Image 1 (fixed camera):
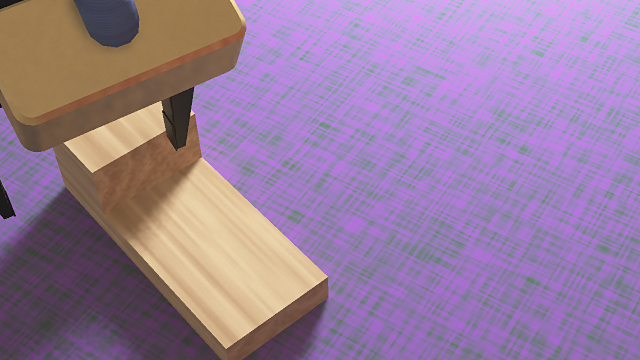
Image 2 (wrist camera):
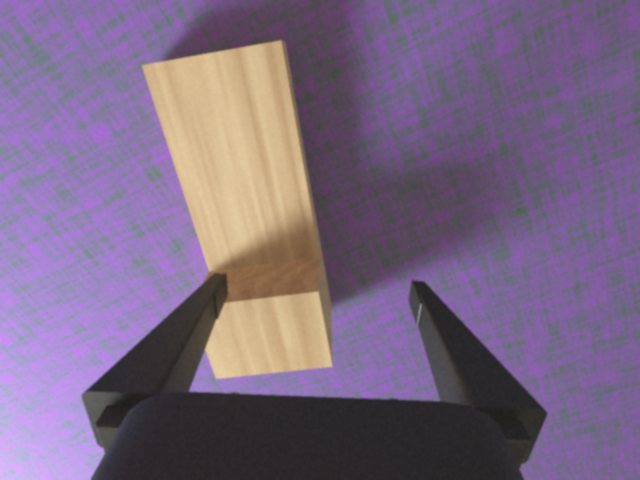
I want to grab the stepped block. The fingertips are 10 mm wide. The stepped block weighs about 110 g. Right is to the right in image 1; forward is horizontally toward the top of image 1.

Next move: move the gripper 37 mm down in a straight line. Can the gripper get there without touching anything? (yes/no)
no
